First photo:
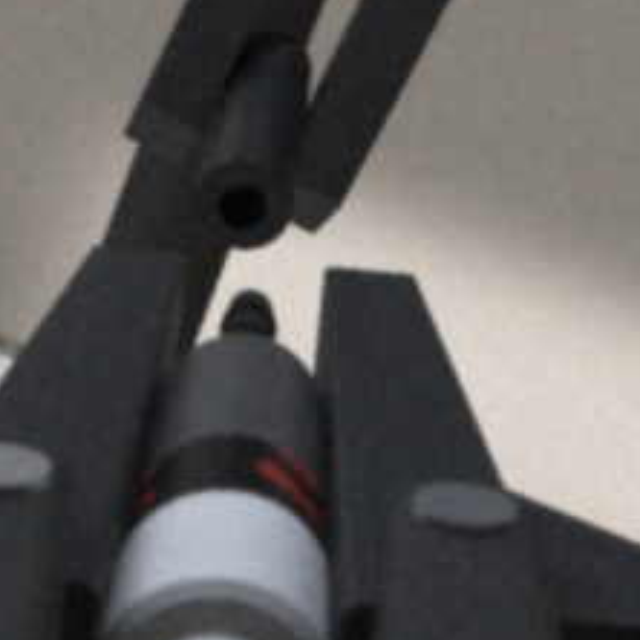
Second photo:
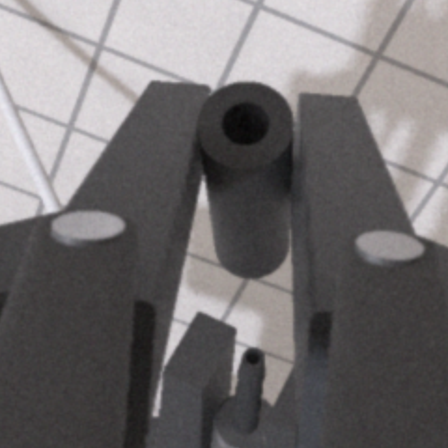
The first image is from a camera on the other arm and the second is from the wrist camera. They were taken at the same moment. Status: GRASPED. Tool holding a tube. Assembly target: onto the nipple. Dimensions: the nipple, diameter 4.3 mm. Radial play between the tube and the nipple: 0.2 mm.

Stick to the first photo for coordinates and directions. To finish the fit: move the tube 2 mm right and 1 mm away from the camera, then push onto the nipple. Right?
No. Tilt the tube's back end 14 deg away from the camera, pivoting on its leading end. Then make that move, and push it straight on.
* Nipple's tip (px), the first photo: (250, 310)
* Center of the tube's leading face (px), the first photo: (242, 207)
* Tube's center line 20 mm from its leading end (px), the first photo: (260, 121)
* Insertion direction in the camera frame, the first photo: [0.05, 0.18, -0.98]
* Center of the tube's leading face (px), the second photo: (252, 242)
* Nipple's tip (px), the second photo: (253, 357)
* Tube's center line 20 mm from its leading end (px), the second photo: (249, 181)
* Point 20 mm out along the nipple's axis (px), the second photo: (262, 284)
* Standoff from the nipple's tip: 30 mm
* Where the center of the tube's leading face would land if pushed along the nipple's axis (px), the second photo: (240, 357)
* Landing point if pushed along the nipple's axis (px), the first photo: (228, 298)
